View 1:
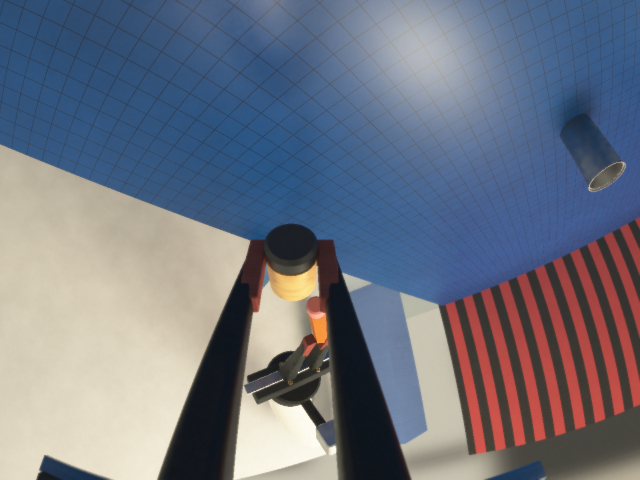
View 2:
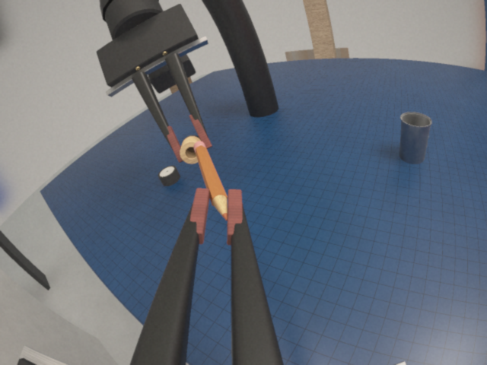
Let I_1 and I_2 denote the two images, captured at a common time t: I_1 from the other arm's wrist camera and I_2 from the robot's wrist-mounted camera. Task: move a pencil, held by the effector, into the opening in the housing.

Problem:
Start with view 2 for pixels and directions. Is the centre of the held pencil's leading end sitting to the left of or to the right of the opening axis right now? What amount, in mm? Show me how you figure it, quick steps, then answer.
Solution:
Leading end at [199, 146], opening at [191, 153]
Gap along the axis ≈ 14.3 mm
Pushed straight in, it lands at [199, 142]
Its miss has a component of 6.8 px to the right
Scale that way ≈ 1.03 px/mm
Offset = 6.8 / 1.03 = 6.6 mm
So: Right, 6.6 mm
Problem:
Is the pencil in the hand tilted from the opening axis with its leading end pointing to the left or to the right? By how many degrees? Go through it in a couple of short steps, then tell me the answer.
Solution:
Leading end at [199, 146]
50 mm back along its center line: [208, 171]
If it were straight, that would be at [198, 164]
The difference has a component of 10.4 px to the right
At about 1.39 px/mm, that's 10.4 / 1.39 = 7.5 mm
Its back end leans asin(7.5 / 50) = 9° that way, so its leading end points to the left
So: Left, 9°
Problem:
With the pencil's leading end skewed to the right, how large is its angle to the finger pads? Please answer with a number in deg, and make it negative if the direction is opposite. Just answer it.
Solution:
-15
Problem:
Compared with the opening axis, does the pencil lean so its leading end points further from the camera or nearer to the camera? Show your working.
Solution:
Leading end at [199, 146]
50 mm back along its center line: [208, 171]
If it were straight, that would be at [198, 164]
The difference has a component of 6.4 px further from the camera
At about 1.31 px/mm, that's 6.4 / 1.31 = 4.9 mm
Its back end leans asin(4.9 / 50) = 6° that way, so its leading end points nearer to the camera
So: Nearer
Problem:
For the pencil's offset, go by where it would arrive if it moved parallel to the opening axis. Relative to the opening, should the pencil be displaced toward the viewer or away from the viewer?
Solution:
Away from the viewer
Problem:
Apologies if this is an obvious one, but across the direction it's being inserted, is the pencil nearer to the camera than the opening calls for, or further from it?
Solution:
nearer
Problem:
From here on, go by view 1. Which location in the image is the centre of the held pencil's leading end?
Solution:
[315, 304]
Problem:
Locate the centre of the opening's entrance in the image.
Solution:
[292, 281]
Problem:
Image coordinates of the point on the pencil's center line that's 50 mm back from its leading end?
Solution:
[318, 326]
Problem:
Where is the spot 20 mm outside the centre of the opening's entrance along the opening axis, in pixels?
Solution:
[294, 299]
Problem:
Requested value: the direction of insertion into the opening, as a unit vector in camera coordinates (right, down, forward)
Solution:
[0.04, -0.62, -0.78]
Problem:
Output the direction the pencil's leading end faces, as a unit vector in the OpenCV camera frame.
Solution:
[-0.03, -0.49, -0.87]
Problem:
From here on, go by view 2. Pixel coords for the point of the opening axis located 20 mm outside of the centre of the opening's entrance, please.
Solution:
[190, 159]
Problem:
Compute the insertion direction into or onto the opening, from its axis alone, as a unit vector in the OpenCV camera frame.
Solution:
[-0.17, -0.40, 0.90]
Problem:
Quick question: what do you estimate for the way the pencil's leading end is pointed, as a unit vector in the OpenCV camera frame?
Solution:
[-0.29, -0.49, 0.82]
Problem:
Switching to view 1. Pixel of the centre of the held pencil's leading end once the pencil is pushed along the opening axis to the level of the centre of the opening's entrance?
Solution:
[316, 291]
